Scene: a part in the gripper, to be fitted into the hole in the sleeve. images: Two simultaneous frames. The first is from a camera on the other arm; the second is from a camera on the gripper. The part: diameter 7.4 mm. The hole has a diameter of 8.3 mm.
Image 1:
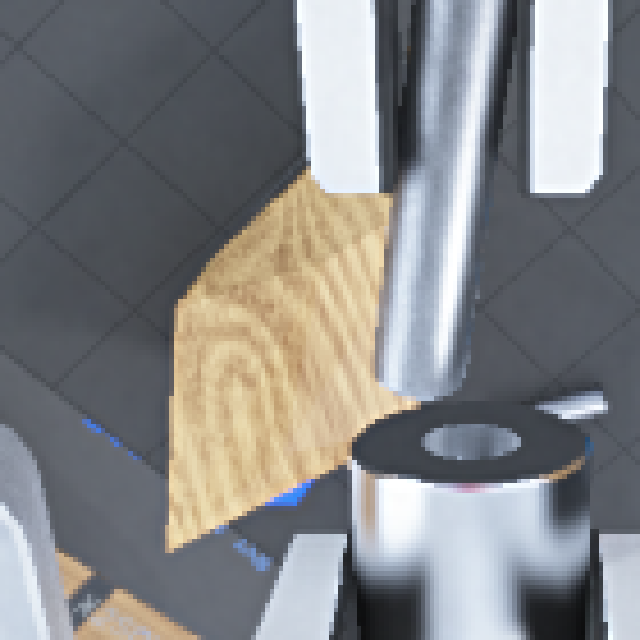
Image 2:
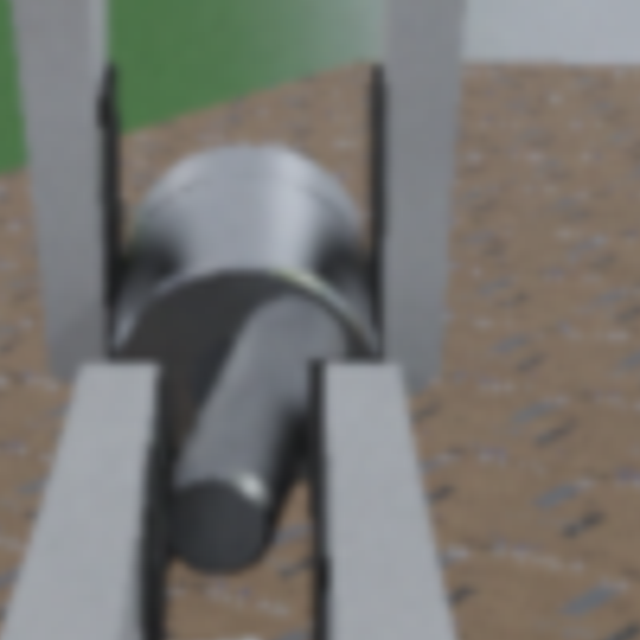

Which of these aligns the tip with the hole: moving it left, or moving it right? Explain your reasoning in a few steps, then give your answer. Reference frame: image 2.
Tip at (295, 343), hole at (243, 383)
Gap along the axis ≈ 8.0 mm
Pushed straight in, it lands at (294, 296)
Its miss has a component of 50.3 px right
Scale that way ≈ 13.05 px/mm
Offset = 50.3 / 13.05 = 3.9 mm
Answer: left

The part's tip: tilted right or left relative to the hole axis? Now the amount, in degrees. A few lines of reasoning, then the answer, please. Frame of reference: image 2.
Tip at (295, 343)
30 mm back along its center line: (224, 502)
If it were straight, that would be at (296, 562)
The difference has a component of 73.5 px left
At about 16.32 px/mm, that's 73.5 / 16.32 = 4.5 mm
Its tail end leans asin(4.5 / 30) = 9° that way, so its tip points right
Answer: right, 9°

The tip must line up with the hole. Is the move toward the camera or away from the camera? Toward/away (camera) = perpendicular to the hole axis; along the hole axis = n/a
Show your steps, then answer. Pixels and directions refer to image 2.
Image 2: tip at (295, 343), hole at (243, 383)
Image 1: tip at (417, 381), hole at (470, 441)
Let g be the gap along the axis, d the offset away from image 2's camera, and s the offset to the right in image 2
s ≈ 3.9 mm
In image 2 it looks -3.1 mm out along the axis: 0.47 g + 0.88 d - 0.02 s = -3.1
In image 1 it looks 4.7 mm out along the axis: 0.93 g + 0.36 d + 0.02 s = 4.7
Solving: g = 7.9 mm, d = -7.7 mm
Answer: away

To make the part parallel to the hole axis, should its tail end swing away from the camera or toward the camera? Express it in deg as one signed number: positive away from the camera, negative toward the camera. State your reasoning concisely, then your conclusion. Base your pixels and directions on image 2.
Tip at (295, 343)
30 mm back along its center line: (224, 502)
If it were straight, that would be at (296, 562)
The difference has a component of 54.3 px toward the camera
At about 13.93 px/mm, that's 54.3 / 13.93 = 3.9 mm
Its tail end leans asin(3.9 / 30) = 7° that way, so its tip points away from the camera
Answer: 7

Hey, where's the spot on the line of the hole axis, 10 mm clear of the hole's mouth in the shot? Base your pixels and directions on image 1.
(469, 327)

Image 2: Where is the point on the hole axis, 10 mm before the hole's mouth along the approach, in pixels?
(240, 447)

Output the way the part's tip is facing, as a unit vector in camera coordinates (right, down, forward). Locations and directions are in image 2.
[0.10, -0.35, 0.93]

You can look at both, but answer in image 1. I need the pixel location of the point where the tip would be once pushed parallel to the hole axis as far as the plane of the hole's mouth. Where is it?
(419, 474)

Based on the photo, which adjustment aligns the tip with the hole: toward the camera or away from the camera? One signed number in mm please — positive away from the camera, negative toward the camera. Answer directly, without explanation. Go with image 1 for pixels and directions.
7.3

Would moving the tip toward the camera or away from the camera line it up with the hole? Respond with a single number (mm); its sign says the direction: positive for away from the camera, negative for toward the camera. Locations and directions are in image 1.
7.3
